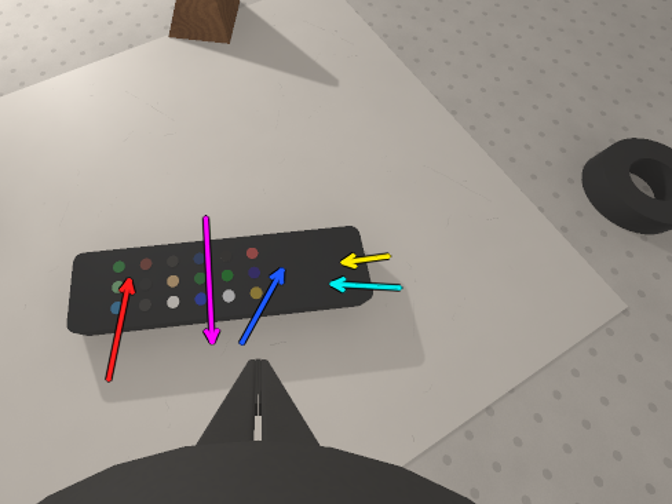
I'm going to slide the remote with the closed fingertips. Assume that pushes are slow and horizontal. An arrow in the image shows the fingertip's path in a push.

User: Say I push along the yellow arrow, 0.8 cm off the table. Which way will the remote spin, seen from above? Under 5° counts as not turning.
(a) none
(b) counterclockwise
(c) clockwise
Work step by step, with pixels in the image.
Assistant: The push goes from (388, 256) to (343, 262).
In the image, it goes mostly left.
The center of mass is at (221, 279).
The push's line passes through the center of mass.
Pushing left, through the center of mass, slides it with almost no turn.
Answer: a
